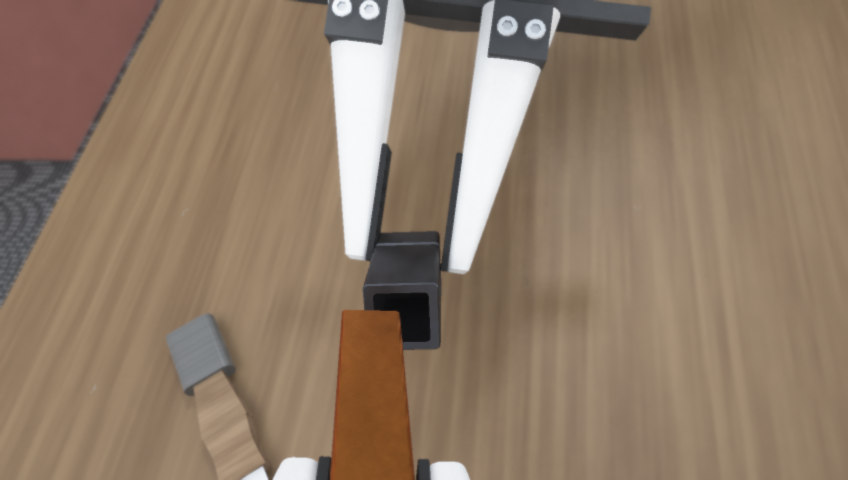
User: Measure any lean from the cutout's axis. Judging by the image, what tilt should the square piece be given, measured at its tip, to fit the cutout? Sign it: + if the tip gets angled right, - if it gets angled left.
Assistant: 7°
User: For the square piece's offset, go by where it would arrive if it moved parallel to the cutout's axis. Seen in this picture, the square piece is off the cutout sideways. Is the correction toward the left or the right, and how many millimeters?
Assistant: Toward the right, 7.2 mm
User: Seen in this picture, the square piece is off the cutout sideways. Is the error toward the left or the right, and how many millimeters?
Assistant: Toward the left, 7.2 mm
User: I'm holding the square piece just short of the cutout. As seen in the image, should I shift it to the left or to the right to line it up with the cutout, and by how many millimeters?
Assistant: To the right, 7.2 mm
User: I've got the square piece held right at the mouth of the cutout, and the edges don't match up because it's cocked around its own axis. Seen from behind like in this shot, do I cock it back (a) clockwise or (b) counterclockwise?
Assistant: b
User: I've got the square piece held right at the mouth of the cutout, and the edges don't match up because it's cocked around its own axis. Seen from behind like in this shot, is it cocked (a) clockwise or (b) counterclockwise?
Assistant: a
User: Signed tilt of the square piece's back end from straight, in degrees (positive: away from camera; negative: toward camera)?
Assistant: +3°
